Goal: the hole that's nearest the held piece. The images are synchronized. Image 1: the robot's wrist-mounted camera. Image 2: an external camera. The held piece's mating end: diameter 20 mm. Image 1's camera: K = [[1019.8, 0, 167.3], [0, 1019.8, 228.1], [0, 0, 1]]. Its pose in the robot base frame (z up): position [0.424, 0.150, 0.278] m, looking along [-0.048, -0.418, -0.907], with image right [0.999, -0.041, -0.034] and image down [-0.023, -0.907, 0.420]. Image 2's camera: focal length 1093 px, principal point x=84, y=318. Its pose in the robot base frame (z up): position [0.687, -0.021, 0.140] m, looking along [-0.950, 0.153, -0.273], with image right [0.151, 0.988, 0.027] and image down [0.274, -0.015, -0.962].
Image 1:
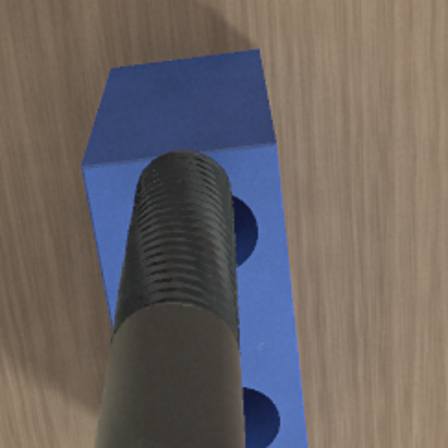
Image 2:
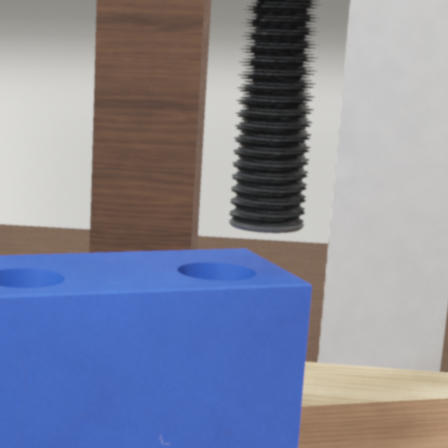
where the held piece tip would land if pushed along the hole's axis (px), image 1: x=184, y=173
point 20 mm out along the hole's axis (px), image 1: x=212, y=275
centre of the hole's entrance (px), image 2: x=216, y=271
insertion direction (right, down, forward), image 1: [0.03, -0.42, 0.91]
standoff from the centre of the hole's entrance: 10.6 mm
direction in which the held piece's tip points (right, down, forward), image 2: [-0.03, 0.96, 0.27]
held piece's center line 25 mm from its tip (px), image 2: x=273, y=129
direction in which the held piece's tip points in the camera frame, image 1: [0.03, -0.42, 0.91]
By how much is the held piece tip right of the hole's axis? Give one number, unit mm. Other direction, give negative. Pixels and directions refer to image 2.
11.8
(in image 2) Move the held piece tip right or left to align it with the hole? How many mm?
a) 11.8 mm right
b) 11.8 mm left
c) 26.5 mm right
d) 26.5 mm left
b
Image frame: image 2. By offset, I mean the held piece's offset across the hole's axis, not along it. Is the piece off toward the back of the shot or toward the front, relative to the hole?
Toward the back
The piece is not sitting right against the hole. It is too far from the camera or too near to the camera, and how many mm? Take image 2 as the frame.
Too far from the camera, by 9.5 mm.
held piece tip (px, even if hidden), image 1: x=183, y=193
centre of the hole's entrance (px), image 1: x=211, y=233
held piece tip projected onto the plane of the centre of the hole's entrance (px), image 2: x=263, y=265
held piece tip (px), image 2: x=265, y=226
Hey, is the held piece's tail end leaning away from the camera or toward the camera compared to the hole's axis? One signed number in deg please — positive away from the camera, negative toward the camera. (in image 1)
0.0
